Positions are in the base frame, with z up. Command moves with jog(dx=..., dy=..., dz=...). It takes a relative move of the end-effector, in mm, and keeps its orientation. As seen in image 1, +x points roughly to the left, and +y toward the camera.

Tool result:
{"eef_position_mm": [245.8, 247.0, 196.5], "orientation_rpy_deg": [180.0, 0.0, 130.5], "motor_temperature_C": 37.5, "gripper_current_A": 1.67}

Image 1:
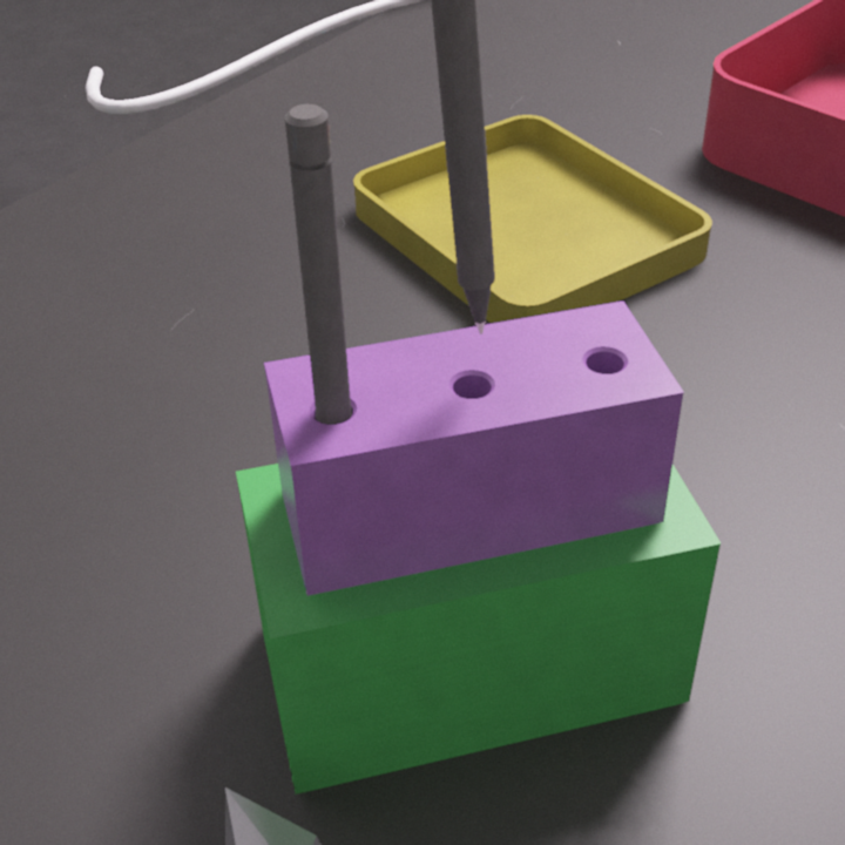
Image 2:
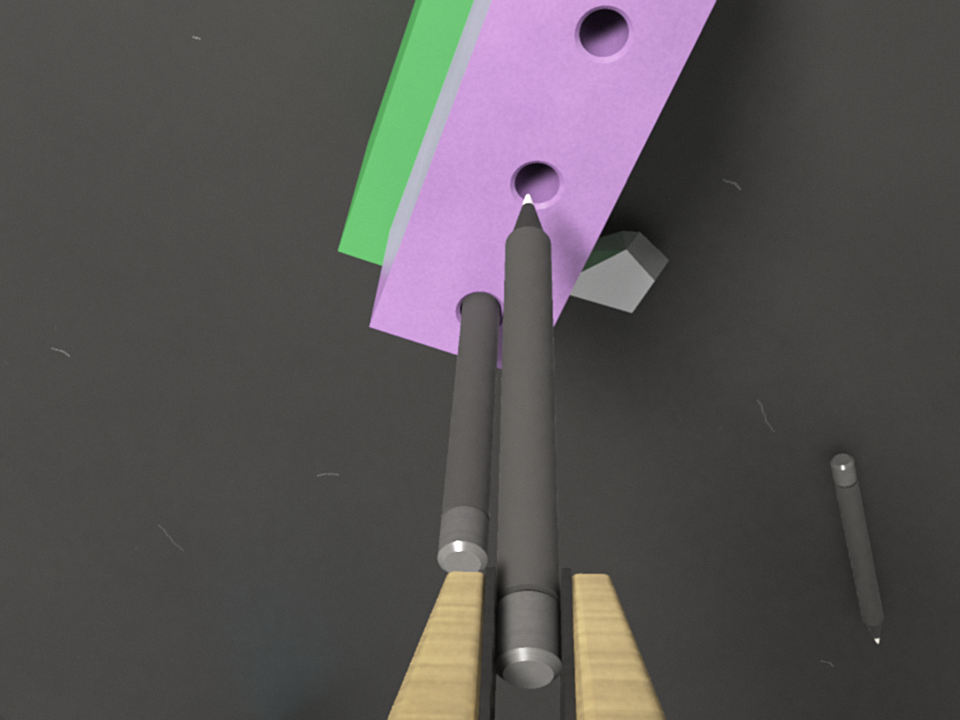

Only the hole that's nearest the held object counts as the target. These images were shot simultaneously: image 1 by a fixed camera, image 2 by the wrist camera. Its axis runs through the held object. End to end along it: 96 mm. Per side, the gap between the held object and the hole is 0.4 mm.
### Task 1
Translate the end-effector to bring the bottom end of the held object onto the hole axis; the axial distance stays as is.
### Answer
jog(dx=1.7, dy=3.6, dz=0.0)
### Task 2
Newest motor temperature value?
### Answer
37.5 C
